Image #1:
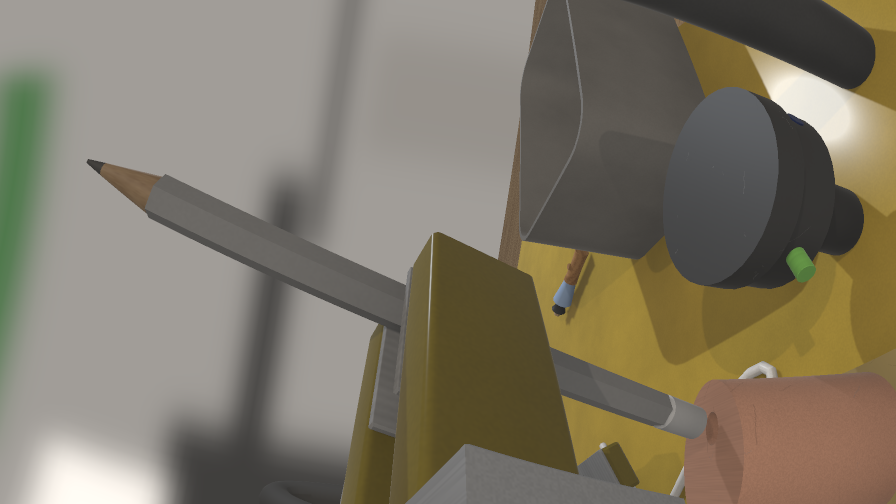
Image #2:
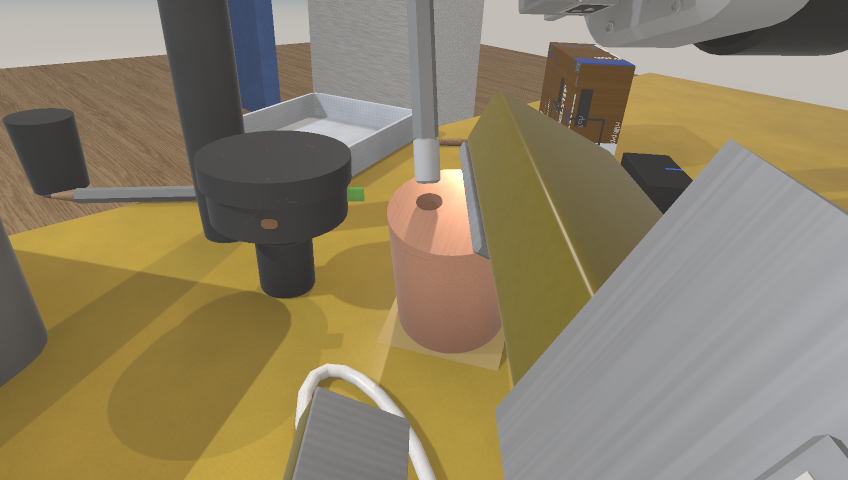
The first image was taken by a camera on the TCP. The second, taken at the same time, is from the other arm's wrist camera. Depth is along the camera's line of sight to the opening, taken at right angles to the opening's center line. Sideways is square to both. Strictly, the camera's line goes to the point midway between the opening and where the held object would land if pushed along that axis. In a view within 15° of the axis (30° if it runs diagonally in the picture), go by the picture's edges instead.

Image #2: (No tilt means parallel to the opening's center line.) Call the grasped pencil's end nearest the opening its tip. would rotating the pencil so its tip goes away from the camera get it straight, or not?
yes
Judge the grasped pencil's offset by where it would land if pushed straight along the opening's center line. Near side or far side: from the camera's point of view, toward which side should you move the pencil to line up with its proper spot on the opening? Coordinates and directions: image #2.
Near side
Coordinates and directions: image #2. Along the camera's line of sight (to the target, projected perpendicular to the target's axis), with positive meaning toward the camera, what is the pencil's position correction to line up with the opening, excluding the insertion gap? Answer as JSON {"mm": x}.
{"mm": 3.1}
